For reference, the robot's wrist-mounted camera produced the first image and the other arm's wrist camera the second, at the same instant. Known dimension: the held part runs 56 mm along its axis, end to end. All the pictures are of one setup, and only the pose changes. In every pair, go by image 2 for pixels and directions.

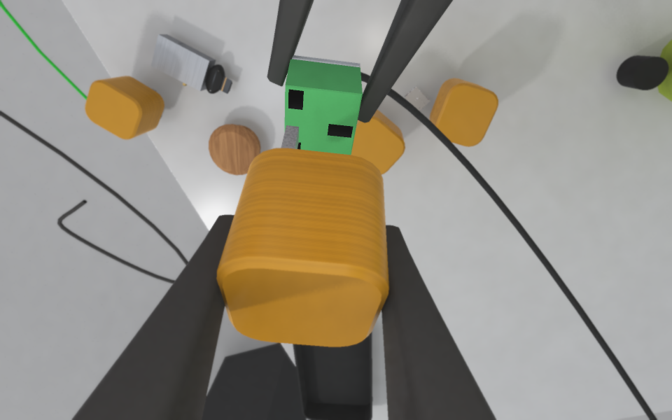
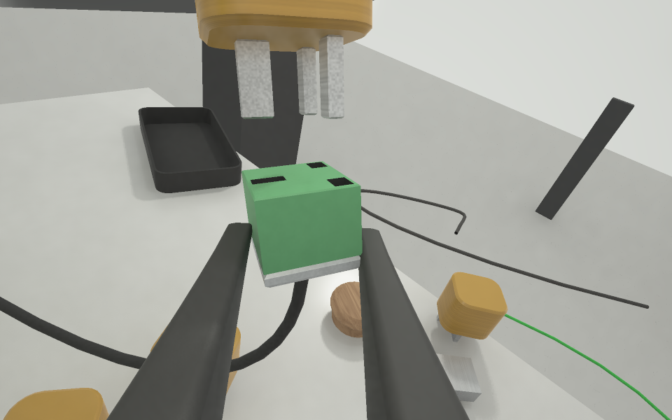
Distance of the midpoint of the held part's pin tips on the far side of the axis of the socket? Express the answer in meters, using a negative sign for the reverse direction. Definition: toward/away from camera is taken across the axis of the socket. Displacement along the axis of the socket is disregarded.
+0.0021
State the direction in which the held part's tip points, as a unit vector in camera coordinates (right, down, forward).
[0.01, 0.95, 0.30]
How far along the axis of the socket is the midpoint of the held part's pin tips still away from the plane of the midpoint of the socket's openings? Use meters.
0.0161 m

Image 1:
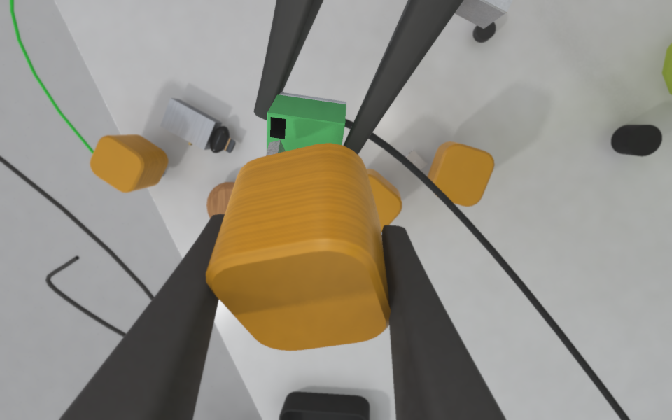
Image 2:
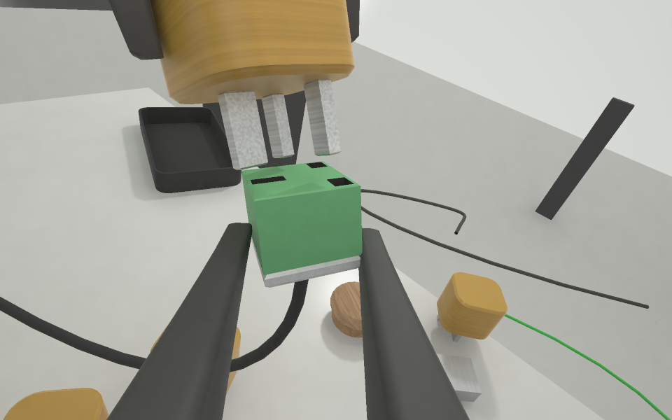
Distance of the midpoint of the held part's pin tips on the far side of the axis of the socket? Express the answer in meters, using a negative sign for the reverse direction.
-0.0012
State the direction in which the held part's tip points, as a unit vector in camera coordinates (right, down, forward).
[0.15, 0.96, 0.23]
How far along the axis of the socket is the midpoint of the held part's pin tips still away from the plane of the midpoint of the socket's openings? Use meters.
0.0048 m

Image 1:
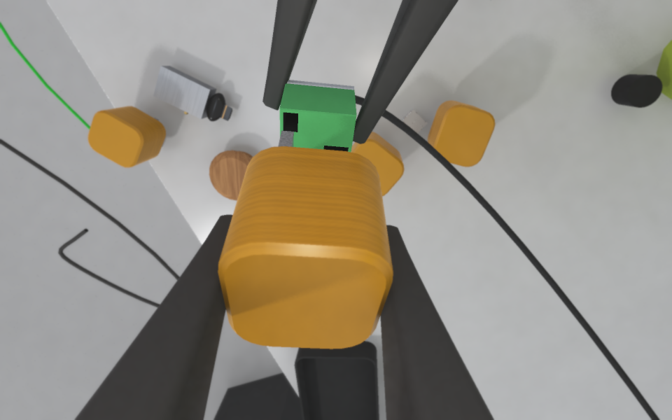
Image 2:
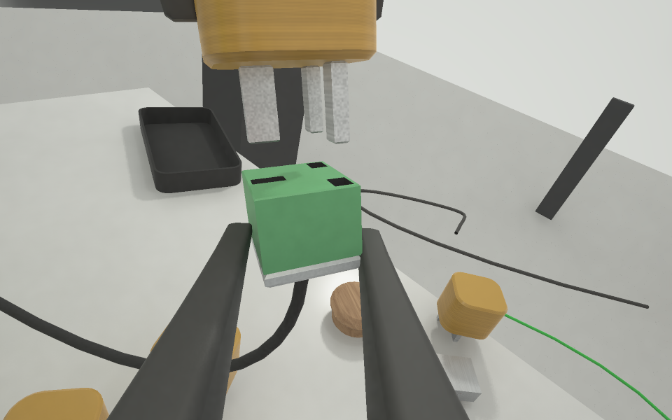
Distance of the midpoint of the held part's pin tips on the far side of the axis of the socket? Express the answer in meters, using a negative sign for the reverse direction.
0.0000
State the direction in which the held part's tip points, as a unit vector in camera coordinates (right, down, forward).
[0.04, 0.94, 0.34]
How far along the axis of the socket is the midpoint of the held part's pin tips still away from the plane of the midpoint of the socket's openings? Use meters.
0.0104 m
